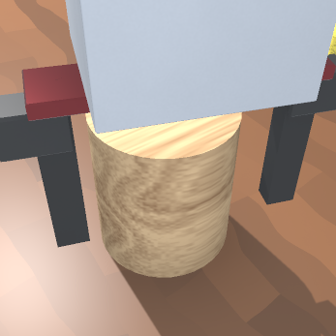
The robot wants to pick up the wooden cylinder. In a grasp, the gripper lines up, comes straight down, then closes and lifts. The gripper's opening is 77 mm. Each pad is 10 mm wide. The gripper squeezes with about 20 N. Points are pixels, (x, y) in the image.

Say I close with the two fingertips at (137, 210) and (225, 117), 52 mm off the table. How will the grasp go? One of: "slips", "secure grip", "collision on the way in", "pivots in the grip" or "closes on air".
secure grip
